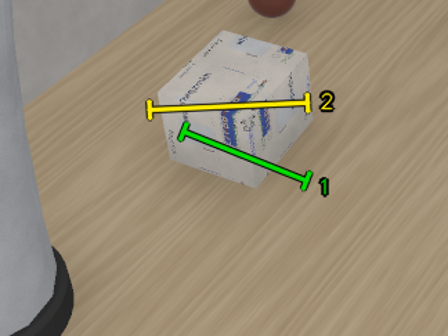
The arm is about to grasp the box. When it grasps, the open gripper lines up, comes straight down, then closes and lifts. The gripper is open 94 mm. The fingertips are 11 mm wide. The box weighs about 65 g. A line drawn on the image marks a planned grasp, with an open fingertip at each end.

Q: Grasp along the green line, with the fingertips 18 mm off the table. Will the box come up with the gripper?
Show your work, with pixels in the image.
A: Open fingertips: (183, 131) and (306, 180)
Way in: a finger hits the box at (180, 82).
Answer: No.
